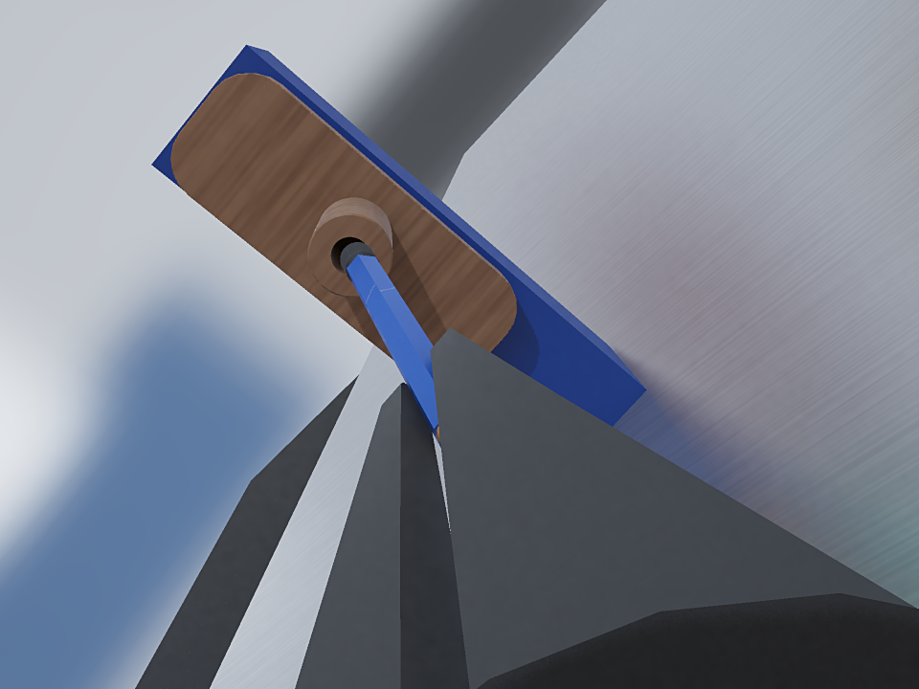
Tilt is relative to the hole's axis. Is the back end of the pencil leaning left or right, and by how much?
Right, 12°

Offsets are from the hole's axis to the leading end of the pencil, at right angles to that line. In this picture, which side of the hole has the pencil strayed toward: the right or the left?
It has strayed toward the right.

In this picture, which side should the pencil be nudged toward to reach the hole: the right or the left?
It should be nudged toward the left.

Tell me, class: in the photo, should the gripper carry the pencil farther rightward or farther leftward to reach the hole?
It should carry it farther leftward.

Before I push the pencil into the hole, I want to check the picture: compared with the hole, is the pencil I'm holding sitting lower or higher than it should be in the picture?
higher

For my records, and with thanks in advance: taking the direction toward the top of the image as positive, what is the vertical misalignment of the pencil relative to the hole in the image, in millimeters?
+2.1 mm

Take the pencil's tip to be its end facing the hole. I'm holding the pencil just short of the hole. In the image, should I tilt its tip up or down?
Down

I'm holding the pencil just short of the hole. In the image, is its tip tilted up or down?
Up
